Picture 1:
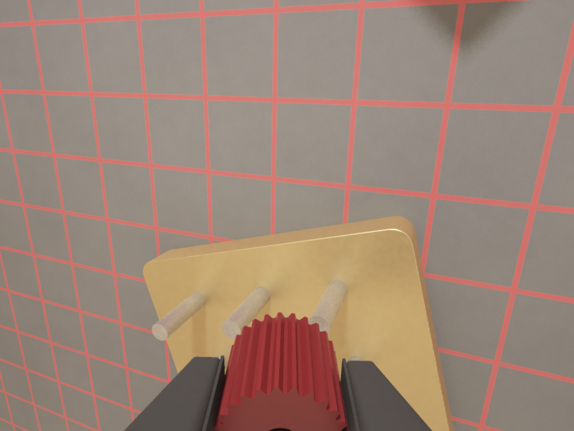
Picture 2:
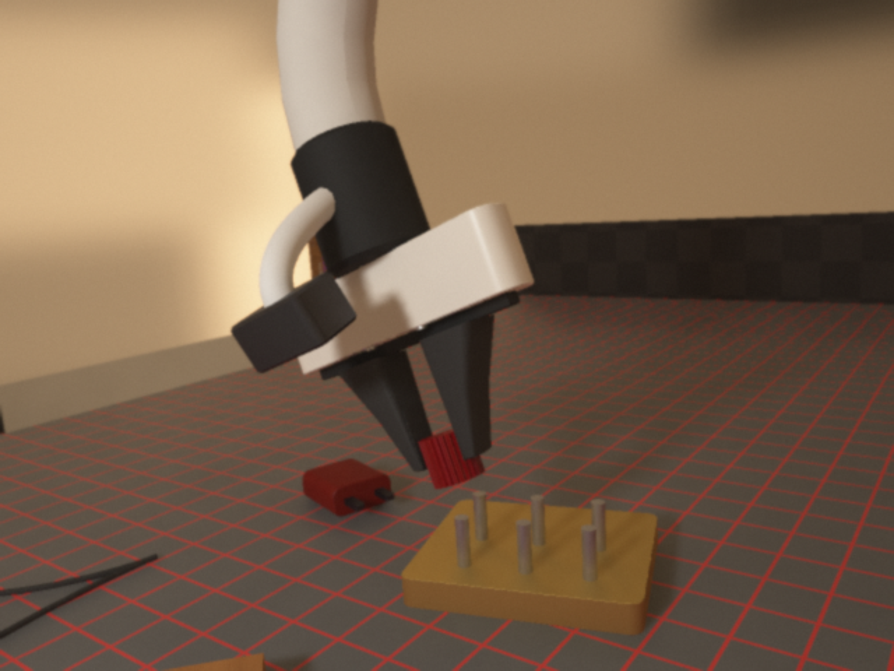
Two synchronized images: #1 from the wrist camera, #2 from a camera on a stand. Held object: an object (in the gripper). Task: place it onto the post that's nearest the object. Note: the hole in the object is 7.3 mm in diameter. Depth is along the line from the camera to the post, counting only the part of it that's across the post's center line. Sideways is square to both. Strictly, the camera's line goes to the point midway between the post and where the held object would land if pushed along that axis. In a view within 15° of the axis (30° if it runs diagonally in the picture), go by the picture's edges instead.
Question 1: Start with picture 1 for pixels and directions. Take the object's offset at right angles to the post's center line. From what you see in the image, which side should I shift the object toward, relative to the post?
The right

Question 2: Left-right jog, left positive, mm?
-4 mm

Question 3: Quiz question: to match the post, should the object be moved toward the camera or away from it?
Away from it

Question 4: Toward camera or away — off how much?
2 mm toward the camera.

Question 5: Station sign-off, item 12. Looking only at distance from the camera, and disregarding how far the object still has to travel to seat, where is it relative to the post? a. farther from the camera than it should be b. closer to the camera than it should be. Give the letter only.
b

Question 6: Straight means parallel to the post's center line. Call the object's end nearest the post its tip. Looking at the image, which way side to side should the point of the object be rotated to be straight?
Right

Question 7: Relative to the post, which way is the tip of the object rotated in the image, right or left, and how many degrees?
Left, 19.2 degrees

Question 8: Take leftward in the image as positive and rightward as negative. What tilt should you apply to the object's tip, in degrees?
-19.2°
